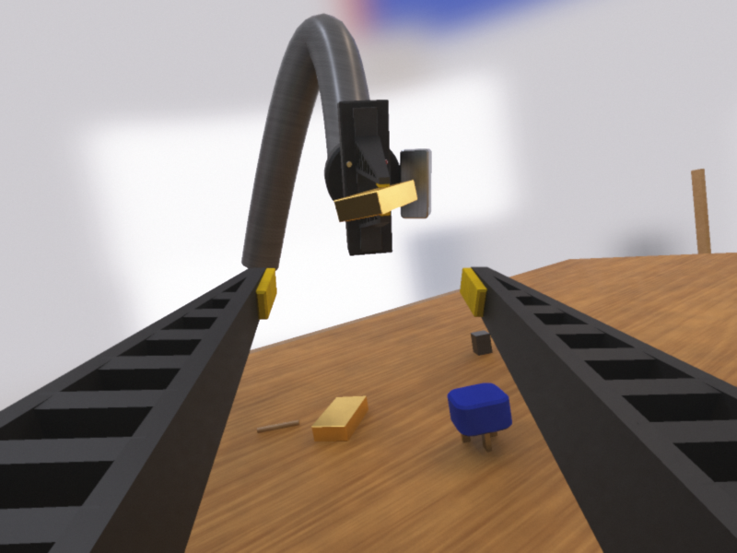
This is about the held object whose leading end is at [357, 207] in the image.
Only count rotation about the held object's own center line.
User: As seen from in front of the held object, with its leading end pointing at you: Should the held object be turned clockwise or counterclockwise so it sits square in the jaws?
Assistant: Clockwise
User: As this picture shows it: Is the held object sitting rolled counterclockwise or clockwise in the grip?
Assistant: Counterclockwise
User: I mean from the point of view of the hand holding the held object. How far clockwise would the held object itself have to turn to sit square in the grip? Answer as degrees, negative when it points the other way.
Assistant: -13
